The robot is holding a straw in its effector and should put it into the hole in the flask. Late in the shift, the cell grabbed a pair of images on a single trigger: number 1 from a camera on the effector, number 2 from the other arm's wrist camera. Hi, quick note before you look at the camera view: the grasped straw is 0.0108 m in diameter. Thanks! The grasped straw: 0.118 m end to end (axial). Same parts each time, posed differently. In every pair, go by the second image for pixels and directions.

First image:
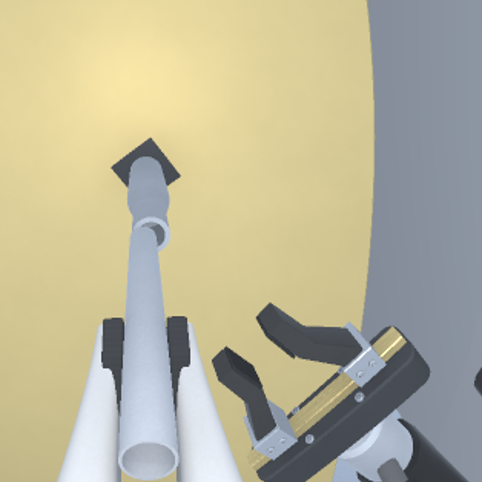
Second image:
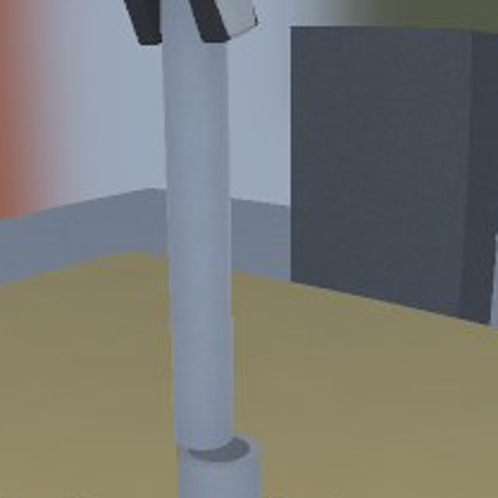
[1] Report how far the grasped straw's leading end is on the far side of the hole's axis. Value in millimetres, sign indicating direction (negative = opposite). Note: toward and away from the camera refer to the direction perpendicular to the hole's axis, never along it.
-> +2
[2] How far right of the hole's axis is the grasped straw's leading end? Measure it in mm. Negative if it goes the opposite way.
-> -3
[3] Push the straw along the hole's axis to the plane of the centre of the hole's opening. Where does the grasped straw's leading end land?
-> (203, 444)
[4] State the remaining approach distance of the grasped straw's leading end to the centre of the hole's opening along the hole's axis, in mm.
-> 1 mm

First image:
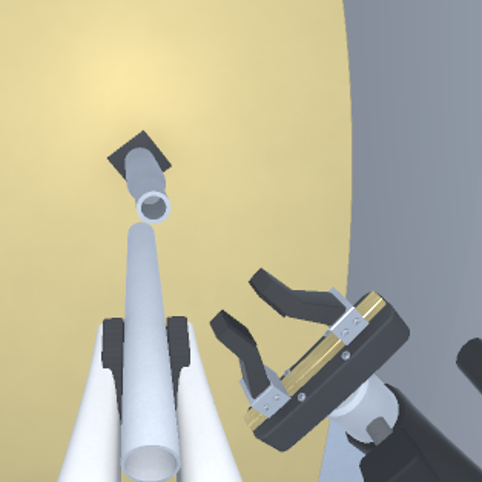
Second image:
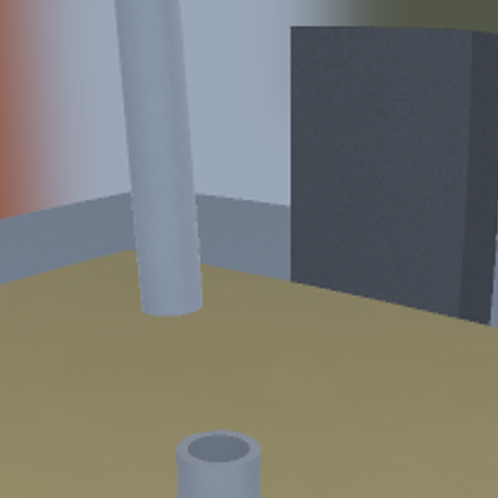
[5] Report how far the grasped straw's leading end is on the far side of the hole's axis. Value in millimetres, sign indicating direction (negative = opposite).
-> +2
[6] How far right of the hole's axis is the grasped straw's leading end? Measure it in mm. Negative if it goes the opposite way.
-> -8
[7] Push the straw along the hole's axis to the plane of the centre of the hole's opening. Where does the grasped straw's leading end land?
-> (176, 443)
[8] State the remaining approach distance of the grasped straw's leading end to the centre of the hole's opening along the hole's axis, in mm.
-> 27 mm

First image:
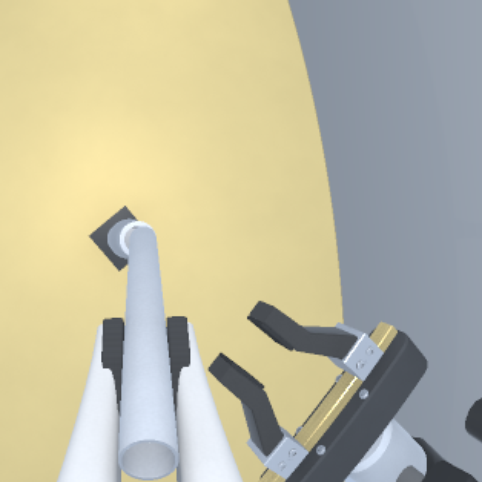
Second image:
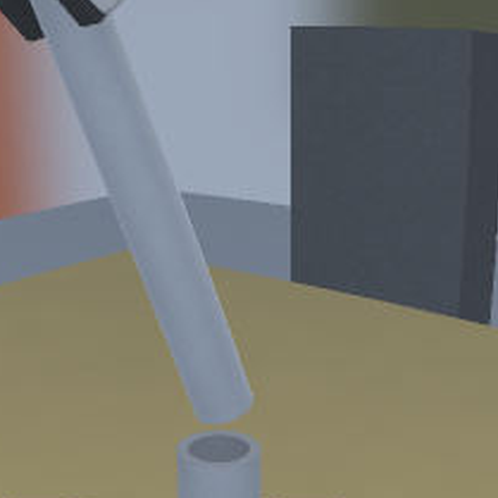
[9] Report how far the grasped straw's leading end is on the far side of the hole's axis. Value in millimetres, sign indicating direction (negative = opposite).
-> -1
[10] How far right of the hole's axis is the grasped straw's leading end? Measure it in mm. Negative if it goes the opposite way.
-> +1
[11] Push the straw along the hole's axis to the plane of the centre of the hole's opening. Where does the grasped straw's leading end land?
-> (224, 450)
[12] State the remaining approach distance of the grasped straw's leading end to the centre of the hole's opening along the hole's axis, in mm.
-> 9 mm
